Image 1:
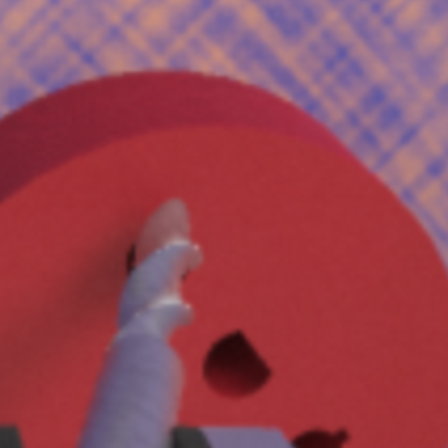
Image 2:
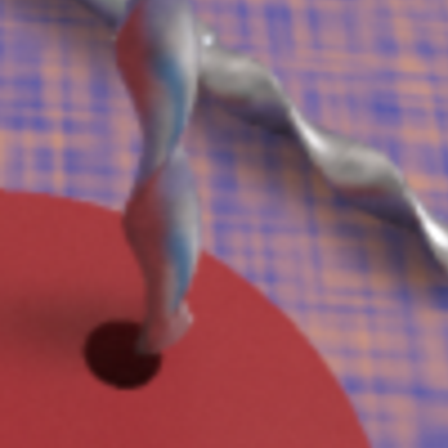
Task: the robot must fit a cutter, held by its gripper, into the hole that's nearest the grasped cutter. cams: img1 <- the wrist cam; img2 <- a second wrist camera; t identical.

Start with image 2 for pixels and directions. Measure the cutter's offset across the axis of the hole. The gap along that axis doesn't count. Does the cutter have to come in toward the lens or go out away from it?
in
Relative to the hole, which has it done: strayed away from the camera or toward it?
away
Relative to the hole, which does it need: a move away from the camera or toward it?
toward
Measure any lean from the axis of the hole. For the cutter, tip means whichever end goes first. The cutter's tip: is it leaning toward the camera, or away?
toward
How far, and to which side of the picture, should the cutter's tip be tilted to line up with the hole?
14° to the left
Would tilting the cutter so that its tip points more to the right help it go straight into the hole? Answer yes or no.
no
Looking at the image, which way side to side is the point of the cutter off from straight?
Right
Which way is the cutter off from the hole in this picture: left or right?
right
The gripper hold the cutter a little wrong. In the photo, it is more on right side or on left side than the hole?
Right side
